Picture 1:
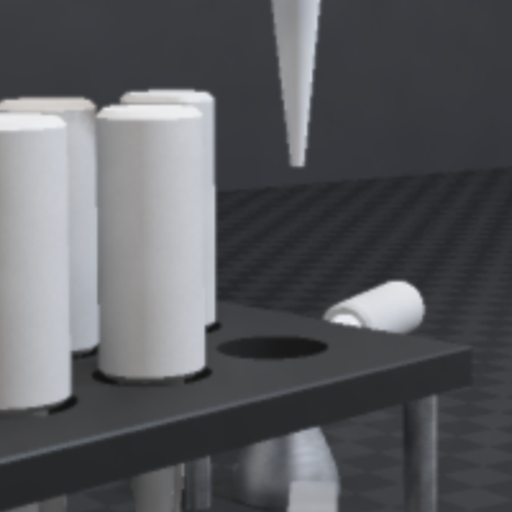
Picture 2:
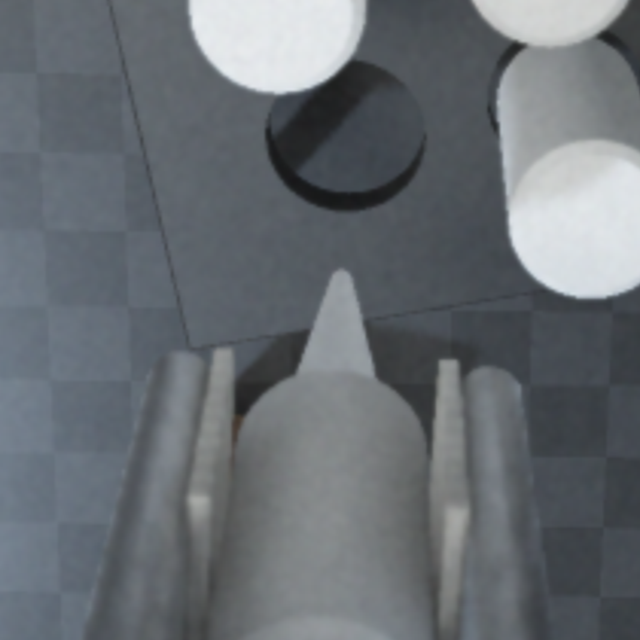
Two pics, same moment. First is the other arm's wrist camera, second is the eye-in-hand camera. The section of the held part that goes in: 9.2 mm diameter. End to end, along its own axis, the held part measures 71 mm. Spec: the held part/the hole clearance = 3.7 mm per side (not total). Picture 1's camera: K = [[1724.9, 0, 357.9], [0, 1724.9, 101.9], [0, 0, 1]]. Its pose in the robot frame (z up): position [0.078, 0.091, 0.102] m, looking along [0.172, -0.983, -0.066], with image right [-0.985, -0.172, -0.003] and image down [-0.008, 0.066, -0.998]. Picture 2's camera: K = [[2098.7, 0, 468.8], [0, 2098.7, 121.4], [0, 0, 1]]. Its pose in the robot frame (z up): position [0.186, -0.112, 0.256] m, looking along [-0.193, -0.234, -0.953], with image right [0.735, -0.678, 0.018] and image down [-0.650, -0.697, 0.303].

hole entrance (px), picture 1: (272, 347)
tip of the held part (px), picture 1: (297, 165)
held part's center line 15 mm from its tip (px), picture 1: (296, 65)
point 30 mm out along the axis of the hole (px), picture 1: (271, 145)
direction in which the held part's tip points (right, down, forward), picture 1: [0.01, 1.00, 0.05]
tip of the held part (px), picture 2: (341, 279)
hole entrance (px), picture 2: (345, 136)
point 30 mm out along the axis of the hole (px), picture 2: (333, 240)
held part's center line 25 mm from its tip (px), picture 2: (334, 397)
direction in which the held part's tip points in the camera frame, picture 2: [-0.04, -0.31, 0.95]
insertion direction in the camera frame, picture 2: [-0.02, -0.30, 0.95]
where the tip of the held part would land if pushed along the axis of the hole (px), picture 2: (351, 183)
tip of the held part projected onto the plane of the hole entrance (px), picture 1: (298, 342)
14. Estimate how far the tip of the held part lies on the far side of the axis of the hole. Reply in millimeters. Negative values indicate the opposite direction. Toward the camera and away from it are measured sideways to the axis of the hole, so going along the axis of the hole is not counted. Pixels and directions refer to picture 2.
5.0
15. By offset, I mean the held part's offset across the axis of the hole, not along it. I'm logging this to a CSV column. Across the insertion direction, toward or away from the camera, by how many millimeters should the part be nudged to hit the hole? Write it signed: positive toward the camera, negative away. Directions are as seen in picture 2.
5.0
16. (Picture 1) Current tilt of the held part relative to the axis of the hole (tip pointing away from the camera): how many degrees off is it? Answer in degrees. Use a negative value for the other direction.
-1
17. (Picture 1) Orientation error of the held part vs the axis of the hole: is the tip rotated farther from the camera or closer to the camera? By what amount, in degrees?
1 deg closer
